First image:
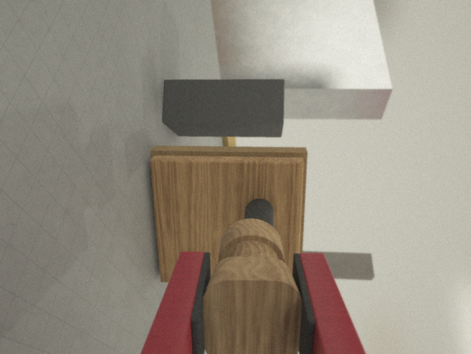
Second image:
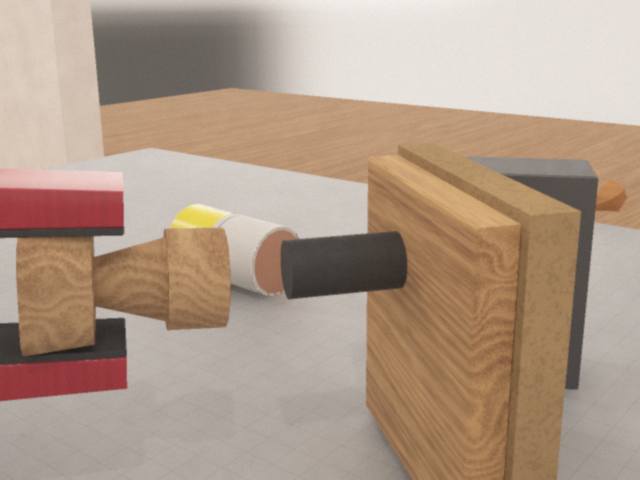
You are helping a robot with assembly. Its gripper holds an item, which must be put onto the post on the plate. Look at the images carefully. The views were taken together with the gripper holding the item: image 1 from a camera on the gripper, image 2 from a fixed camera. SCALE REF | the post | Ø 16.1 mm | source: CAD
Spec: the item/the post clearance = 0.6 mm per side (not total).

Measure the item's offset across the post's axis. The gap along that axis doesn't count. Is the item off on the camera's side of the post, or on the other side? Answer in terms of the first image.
the camera's side
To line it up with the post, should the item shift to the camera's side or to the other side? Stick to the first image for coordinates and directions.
the other side
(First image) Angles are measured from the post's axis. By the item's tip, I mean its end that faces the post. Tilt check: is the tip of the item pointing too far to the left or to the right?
left
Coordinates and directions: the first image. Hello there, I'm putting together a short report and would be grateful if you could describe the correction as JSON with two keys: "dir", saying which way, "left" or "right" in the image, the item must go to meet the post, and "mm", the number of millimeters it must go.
{"dir": "right", "mm": 2.7}
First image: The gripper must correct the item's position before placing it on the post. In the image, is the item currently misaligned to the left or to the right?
To the left
